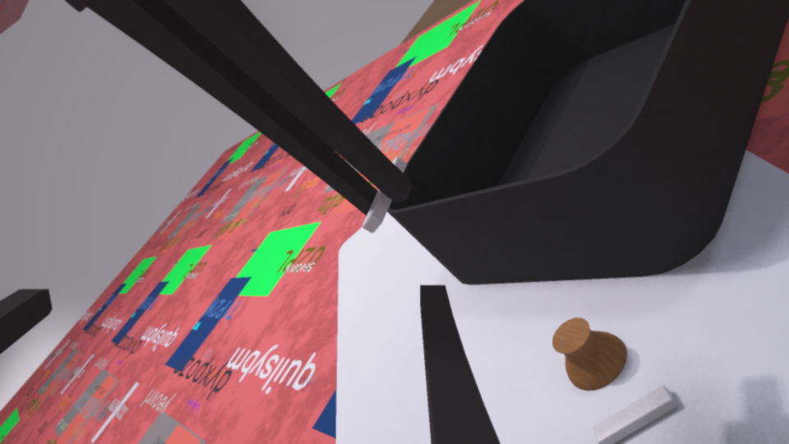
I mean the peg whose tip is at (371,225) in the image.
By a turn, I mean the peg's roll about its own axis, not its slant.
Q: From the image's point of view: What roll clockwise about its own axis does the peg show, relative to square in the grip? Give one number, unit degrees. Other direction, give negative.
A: -18

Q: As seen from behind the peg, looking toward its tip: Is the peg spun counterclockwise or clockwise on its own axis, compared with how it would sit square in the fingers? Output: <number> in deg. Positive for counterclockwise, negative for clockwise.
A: -18
